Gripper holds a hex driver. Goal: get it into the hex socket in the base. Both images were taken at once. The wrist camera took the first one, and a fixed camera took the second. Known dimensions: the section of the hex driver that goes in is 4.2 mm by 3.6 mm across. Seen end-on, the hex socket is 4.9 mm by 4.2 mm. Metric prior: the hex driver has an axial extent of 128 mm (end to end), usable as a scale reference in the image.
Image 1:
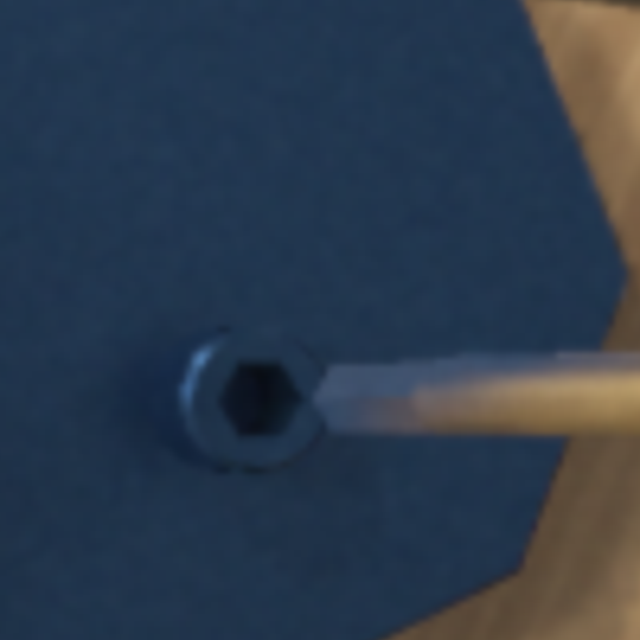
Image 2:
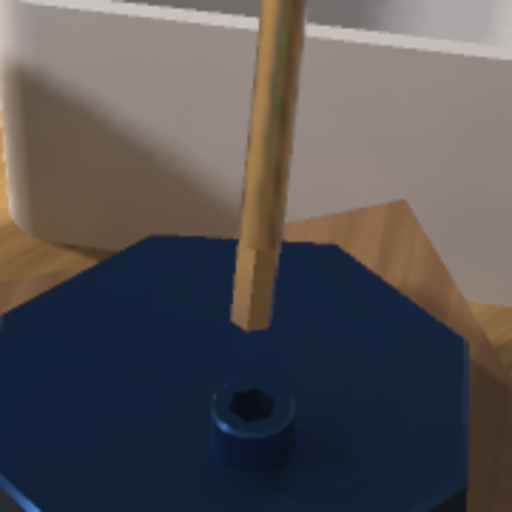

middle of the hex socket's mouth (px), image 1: (260, 400)
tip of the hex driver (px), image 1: (347, 398)
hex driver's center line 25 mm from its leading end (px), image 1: (620, 393)
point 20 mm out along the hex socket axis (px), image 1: (422, 400)
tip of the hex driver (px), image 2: (251, 319)
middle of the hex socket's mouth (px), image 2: (252, 405)
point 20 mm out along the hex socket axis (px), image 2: (250, 248)
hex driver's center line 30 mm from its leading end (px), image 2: (279, 58)
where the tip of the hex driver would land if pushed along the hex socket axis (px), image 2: (252, 404)
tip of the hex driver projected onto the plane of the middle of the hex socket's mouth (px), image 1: (261, 398)
